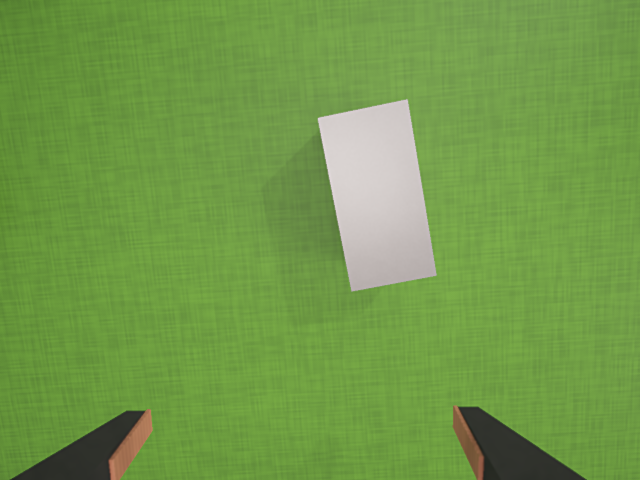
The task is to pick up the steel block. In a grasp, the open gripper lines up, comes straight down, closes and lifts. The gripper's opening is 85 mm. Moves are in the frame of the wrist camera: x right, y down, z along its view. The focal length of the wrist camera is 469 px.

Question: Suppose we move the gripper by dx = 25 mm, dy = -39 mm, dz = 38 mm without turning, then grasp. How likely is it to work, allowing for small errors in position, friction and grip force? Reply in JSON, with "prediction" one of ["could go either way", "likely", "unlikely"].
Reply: {"prediction": "could go either way"}
